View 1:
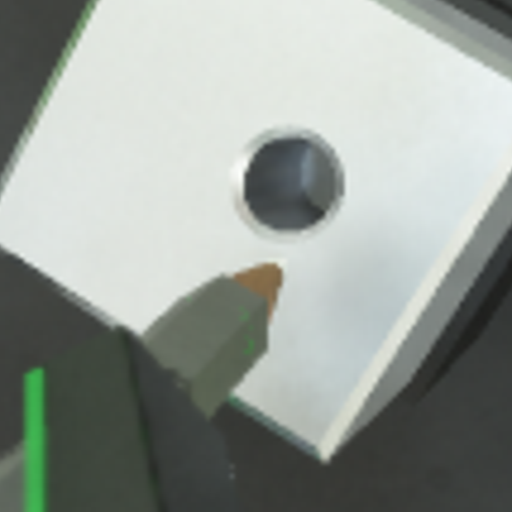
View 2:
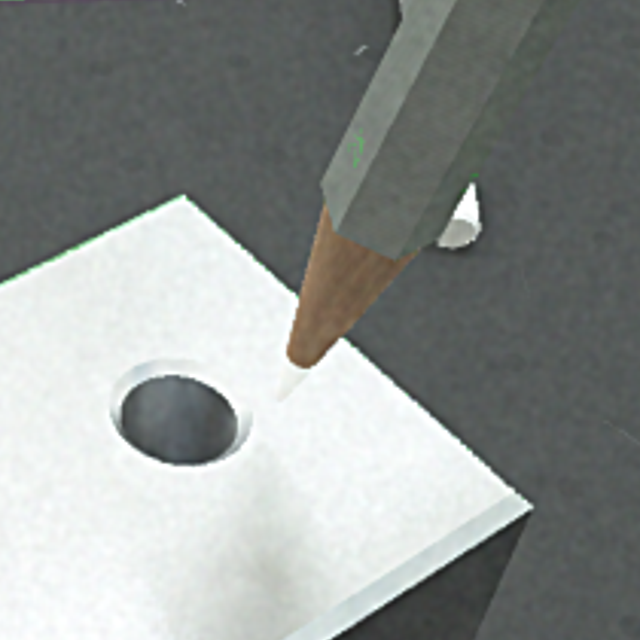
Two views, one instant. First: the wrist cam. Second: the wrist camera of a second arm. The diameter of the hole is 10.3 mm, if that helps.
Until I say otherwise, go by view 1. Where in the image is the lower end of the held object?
[283, 262]

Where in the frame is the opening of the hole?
[286, 185]

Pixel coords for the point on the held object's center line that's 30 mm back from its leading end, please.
[204, 343]

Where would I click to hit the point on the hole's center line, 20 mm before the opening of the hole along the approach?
[240, 196]

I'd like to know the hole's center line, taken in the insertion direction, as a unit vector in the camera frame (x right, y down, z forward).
[0.37, -0.25, 0.90]

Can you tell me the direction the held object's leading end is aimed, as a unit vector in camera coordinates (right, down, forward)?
[0.37, -0.40, 0.84]

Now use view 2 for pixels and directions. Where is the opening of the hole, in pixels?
[180, 411]

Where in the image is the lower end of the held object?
[279, 397]

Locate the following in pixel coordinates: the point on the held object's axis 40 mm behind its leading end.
[469, 45]

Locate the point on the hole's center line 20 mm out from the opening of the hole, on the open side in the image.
[217, 243]

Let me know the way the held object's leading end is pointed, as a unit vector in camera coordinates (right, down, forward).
[-0.22, 0.58, 0.79]

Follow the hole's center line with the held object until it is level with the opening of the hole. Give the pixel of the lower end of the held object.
[269, 434]

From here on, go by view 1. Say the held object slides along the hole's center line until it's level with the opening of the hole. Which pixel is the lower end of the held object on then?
[293, 258]

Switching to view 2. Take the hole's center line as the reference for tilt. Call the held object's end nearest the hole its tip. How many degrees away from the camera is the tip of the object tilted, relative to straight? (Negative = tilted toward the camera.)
2°

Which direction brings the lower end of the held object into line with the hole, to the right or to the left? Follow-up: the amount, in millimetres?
Left, 8 mm

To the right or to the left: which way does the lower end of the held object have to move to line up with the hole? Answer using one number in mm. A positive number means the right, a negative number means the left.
-8

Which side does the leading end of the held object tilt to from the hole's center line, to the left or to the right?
Left

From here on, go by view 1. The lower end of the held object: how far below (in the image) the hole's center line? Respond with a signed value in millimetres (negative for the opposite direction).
8
